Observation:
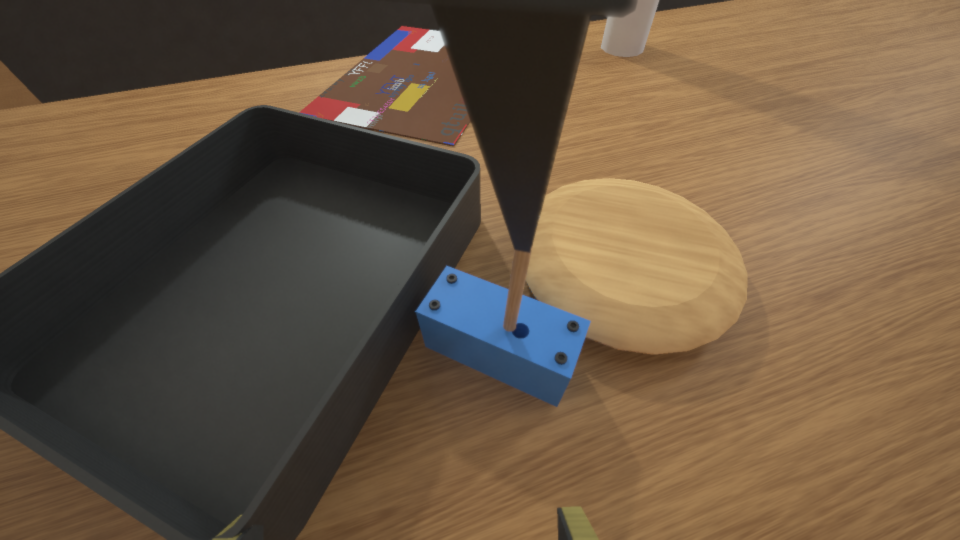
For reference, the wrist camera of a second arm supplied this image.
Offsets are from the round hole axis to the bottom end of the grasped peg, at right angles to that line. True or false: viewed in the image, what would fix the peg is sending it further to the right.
True

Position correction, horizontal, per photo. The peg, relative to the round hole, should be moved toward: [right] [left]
Right

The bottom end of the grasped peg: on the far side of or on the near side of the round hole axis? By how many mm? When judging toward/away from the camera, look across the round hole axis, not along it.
far side, 0.5 mm

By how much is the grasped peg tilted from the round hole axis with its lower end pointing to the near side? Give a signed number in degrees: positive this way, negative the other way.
0

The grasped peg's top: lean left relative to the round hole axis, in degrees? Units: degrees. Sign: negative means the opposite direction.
-2

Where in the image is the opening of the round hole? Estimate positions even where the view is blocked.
(520, 330)

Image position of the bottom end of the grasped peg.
(509, 326)

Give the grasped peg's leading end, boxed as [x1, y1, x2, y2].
[503, 320, 515, 332]

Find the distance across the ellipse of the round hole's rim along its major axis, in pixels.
18 px

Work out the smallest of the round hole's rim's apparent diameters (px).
16 px

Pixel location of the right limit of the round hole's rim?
(529, 332)

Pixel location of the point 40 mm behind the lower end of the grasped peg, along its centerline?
(521, 259)

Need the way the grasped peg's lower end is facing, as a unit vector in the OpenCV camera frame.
[-0.03, 0.61, 0.79]

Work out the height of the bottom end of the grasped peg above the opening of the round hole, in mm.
1.1 mm

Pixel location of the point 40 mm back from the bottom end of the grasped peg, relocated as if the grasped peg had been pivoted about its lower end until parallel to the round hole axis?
(516, 259)

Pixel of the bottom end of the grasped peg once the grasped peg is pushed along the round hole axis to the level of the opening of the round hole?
(509, 327)

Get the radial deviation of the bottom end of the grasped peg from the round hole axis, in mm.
4.3 mm
